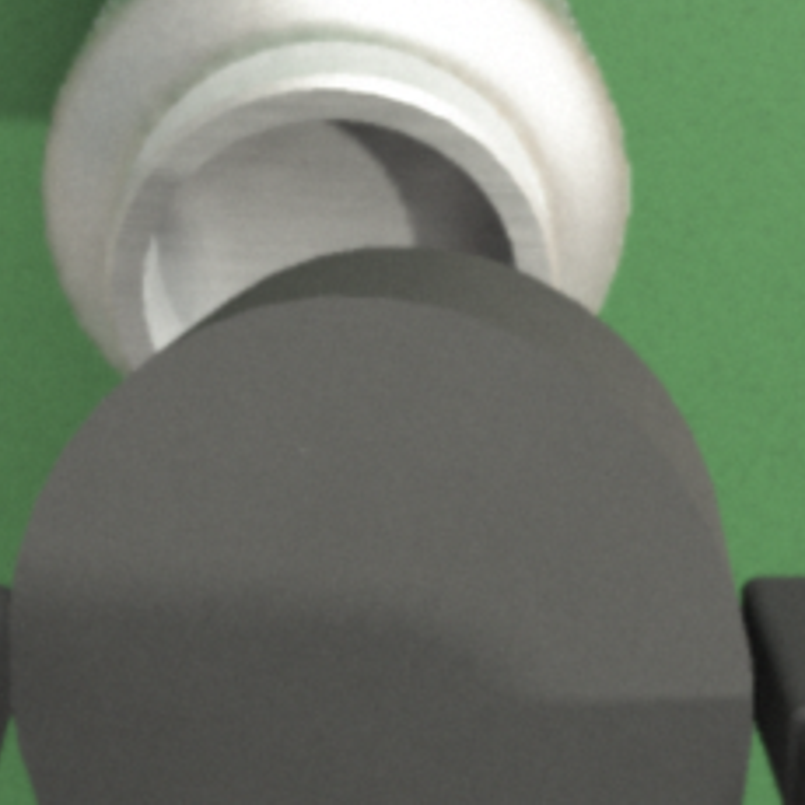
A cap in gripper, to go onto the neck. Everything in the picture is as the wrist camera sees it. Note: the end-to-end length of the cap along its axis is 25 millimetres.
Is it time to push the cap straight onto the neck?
Not yet. Swing the cap's tail end 9 degrees to the right and 17 degrees away from the viewer, pivoting on its leading end. Shift the cap 7.1 mm to the left and 5.8 mm toward the viewer. Then push it straight on.

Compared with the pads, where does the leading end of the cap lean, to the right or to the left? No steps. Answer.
Right
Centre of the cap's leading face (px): (407, 555)
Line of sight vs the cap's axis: 21 degrees

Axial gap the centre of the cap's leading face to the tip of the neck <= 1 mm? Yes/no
No
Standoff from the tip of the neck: 37.3 mm
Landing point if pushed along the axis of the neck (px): (396, 343)
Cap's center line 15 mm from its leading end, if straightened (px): (414, 677)
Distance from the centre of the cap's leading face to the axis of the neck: 9.2 mm
